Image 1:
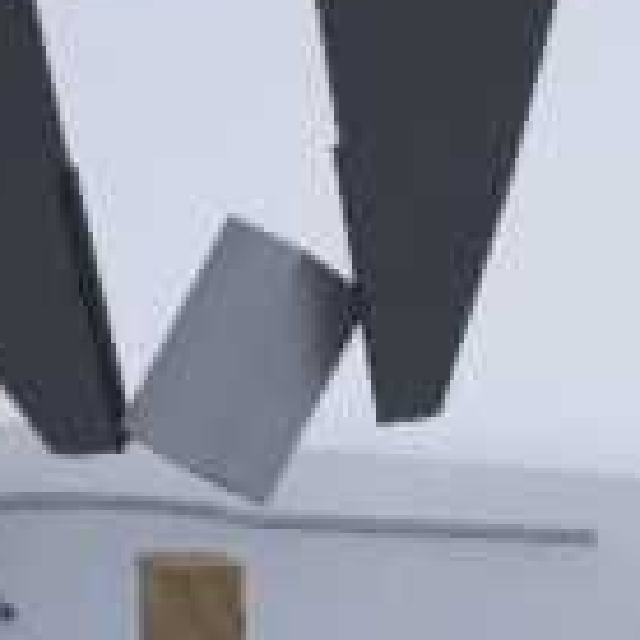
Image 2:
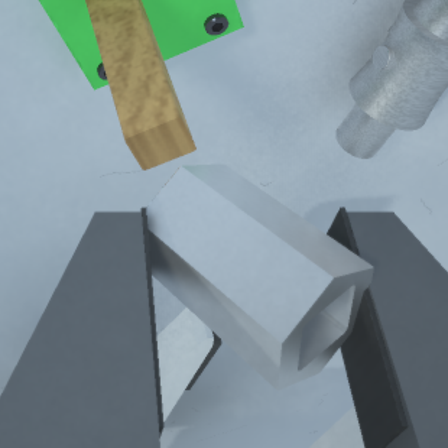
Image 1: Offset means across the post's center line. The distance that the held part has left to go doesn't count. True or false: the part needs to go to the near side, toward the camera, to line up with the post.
False

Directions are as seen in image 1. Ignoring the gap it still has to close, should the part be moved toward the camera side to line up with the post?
No

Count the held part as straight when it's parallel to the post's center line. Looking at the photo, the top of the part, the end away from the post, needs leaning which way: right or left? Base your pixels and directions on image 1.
left

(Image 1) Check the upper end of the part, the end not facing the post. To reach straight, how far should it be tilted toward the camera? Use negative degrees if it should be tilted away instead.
10°
